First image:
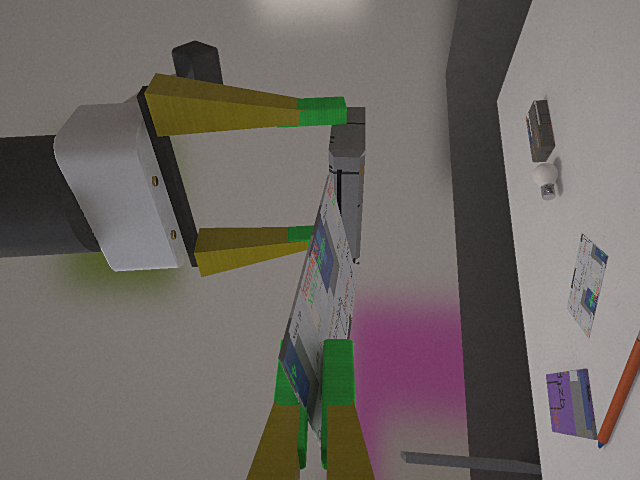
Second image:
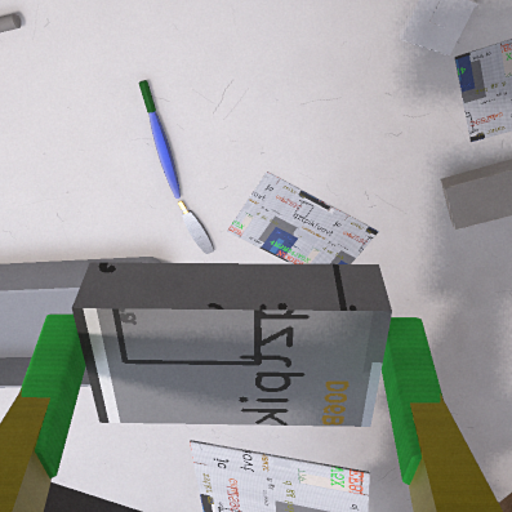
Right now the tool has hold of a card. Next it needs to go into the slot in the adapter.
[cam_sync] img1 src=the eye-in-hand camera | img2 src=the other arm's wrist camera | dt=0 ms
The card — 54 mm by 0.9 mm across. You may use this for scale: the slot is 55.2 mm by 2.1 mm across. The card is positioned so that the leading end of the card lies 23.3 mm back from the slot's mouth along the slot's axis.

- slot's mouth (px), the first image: [339, 217]
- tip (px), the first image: [343, 230]
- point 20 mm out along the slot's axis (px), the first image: [337, 246]
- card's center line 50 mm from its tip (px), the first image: [327, 320]
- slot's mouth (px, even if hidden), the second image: [230, 414]
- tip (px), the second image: [275, 455]
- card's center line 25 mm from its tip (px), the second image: [280, 507]
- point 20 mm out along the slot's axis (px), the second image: [232, 457]
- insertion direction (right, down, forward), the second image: [-0.01, -0.84, -0.55]
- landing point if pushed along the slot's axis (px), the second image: [277, 405]
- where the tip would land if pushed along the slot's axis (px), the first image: [345, 196]
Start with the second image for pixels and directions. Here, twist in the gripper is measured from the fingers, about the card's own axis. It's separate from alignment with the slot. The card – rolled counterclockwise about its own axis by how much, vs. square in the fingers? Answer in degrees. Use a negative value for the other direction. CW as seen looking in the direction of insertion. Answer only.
13
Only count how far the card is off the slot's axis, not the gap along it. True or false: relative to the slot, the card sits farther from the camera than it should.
True
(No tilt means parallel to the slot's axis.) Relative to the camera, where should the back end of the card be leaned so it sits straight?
Away from the camera
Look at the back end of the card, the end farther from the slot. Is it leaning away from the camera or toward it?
Toward it
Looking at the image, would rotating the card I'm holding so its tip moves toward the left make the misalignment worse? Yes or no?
Yes
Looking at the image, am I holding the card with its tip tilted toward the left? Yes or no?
Yes
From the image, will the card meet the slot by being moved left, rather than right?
Yes
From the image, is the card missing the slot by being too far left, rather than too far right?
No
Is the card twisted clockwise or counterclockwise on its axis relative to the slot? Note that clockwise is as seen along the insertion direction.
counterclockwise
